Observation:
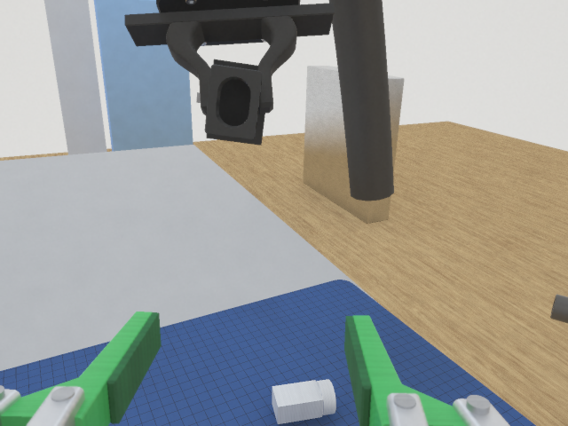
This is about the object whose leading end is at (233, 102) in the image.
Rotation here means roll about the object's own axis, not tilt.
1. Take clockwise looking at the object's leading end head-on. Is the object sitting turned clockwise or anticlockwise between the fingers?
clockwise

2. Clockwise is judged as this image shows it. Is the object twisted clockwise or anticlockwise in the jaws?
clockwise

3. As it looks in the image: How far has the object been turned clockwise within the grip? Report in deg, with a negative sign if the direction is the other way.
11
